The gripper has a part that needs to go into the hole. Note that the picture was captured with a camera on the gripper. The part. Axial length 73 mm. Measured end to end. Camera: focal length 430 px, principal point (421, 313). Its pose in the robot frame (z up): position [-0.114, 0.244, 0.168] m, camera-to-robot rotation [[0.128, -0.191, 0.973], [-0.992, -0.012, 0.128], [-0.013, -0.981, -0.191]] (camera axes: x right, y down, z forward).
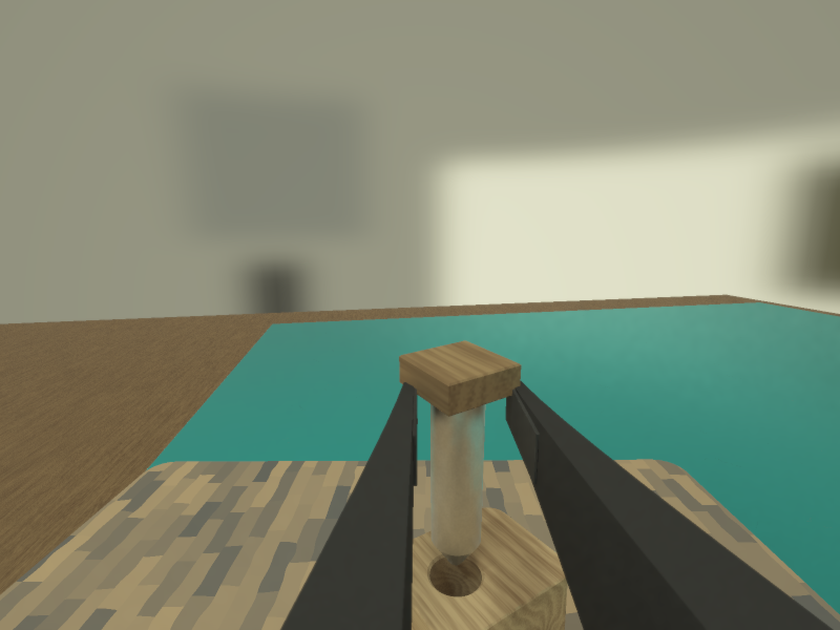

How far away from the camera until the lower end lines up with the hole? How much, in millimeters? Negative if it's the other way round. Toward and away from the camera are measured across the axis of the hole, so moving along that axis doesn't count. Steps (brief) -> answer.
Lower end at (455, 560), hole at (455, 573)
Gap along the axis ≈ 0.3 mm
Pushed straight in, it lands at (455, 560)
Its miss has a component of 12.1 px away from the camera
Scale that way ≈ 2.3 px/mm
Offset = 12.1 / 2.3 = 5.3 mm
Answer: -5.3
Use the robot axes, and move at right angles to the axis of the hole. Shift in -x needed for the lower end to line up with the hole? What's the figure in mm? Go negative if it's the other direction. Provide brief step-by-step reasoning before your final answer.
Move right ≈ 0.1 mm, along [0.05, -1.00, 0.00]
Move away from the camera ≈ -5.3 mm, along [1.00, 0.05, 0.00]
x: 0.1 × 0.05 + -5.3 × 1.0 = -5.3 mm
Answer: 5.3
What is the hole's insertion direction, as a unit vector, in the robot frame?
[0.00, 0.00, -1.00]
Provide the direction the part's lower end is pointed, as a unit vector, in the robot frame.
[0.07, 0.01, -1.00]
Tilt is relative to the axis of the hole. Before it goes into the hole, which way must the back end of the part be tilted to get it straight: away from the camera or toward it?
The back end must be tilted 4° away from the camera.
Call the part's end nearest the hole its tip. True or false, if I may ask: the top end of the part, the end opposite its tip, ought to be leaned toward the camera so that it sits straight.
False
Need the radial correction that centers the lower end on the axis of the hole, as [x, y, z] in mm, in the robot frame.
[-5.3, -0.3, 0.0]
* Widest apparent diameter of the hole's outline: 52 px
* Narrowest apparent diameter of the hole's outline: 40 px
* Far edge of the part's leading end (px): (455, 555)
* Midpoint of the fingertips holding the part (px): (461, 399)
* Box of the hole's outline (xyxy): [429, 553, 481, 594]
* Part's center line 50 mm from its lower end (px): (457, 428)
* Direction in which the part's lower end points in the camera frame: [0.01, 0.96, 0.26]
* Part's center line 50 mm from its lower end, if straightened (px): (455, 423)
